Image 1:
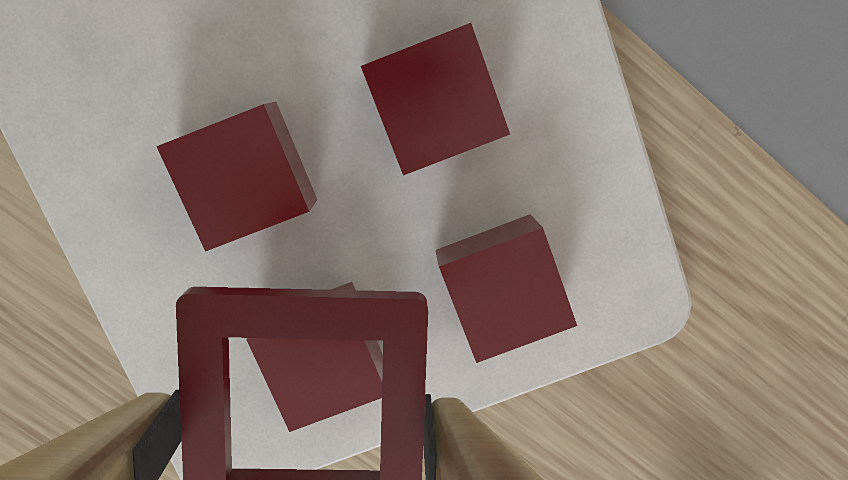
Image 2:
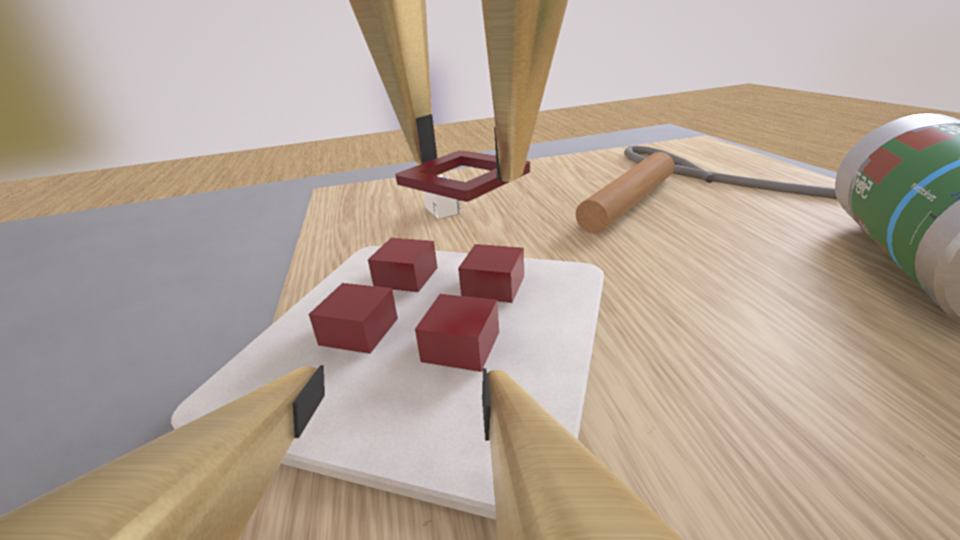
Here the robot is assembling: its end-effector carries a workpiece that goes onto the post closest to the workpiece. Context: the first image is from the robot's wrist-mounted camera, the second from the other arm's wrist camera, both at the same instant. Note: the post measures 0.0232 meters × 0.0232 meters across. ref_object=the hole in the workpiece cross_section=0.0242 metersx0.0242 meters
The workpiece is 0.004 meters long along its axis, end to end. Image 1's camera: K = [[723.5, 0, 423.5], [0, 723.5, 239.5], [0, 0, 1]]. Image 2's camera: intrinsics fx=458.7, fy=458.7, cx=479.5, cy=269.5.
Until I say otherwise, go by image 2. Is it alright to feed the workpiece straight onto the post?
Not yet. Roll the workpiece 22.9° counterclockwise, as seen from its tail end. Move the workpiece 8.8 mm right and 6.2 mm to the far side. Then push it straight on.
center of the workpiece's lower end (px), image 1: [306, 401]
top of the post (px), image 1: [317, 367]
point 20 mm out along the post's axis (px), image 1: [306, 409]
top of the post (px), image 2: [491, 257]
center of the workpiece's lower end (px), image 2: [463, 178]
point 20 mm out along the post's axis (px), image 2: [488, 214]
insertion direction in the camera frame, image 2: [0.07, 0.87, 0.49]
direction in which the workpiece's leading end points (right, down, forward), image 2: [0.07, 0.87, 0.49]
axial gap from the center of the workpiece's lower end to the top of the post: 38.4 mm
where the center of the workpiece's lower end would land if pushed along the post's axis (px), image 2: [472, 265]
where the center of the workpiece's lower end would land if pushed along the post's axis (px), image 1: [329, 321]
